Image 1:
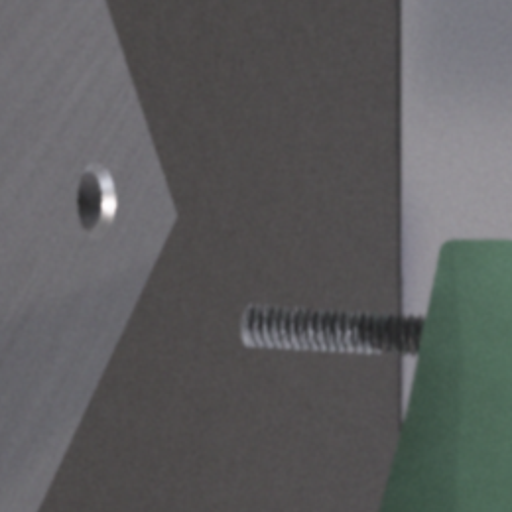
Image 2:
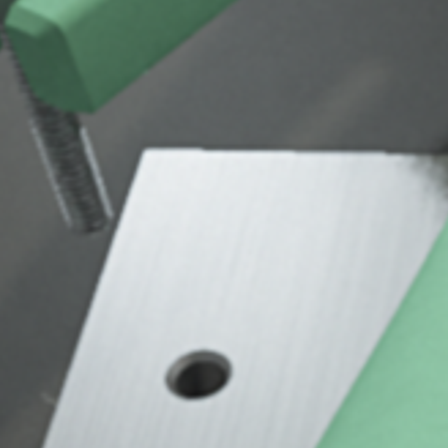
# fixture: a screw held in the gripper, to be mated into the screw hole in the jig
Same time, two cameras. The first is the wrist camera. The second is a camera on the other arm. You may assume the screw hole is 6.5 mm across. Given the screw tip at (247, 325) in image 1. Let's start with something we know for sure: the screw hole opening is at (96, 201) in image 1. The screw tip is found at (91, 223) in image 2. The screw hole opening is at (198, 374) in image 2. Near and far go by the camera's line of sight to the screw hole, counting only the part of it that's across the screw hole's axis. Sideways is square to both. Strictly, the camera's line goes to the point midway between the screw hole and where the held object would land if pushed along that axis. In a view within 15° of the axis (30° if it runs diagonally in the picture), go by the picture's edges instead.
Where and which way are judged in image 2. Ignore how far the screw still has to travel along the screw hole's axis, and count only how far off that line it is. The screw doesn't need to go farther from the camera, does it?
No, it doesn't.
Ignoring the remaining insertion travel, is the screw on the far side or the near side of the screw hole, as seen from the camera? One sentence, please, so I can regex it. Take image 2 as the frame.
It is on the far side.
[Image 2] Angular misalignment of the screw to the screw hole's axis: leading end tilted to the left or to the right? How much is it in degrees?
1° left
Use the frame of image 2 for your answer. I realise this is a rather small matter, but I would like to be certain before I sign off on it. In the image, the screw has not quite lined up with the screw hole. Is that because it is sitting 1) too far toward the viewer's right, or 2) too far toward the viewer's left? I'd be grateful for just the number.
2
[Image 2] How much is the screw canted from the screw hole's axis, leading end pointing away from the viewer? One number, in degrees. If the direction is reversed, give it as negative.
+1
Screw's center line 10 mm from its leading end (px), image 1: (334, 330)
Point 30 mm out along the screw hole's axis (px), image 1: (364, 220)
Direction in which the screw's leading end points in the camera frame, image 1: [-1.00, -0.06, 0.08]
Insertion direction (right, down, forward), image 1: [-0.99, -0.08, 0.07]
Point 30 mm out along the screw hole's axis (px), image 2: (136, 181)
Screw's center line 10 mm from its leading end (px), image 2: (67, 155)
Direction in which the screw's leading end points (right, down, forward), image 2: [0.06, 0.57, 0.82]
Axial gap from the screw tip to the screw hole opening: 17.0 mm
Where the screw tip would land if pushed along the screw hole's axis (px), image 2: (129, 326)
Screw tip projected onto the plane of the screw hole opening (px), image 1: (102, 313)
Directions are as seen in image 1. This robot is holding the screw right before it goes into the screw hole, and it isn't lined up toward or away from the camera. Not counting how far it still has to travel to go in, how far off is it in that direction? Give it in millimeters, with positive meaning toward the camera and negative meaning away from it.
-2.5 mm
